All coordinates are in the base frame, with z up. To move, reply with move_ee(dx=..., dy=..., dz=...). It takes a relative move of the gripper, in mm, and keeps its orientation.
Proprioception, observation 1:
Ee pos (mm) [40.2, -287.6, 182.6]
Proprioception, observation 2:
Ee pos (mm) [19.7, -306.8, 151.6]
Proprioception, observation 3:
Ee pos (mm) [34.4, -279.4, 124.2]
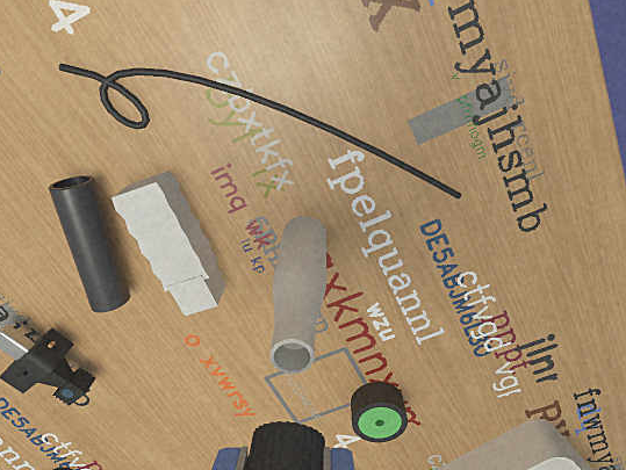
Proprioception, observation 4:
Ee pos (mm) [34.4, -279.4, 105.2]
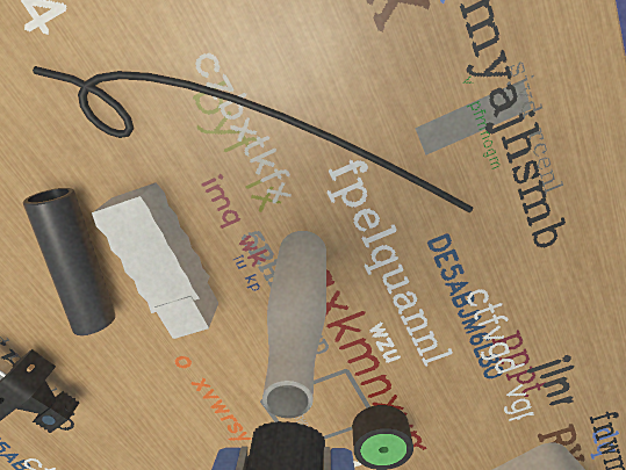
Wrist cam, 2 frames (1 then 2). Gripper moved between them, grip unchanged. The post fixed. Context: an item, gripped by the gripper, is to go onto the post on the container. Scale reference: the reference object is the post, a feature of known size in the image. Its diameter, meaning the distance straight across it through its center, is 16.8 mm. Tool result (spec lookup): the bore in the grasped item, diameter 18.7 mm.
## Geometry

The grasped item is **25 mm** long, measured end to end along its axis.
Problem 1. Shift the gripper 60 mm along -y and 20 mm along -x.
move_ee(dx=-20.0, dy=-60.0, dz=0.0)
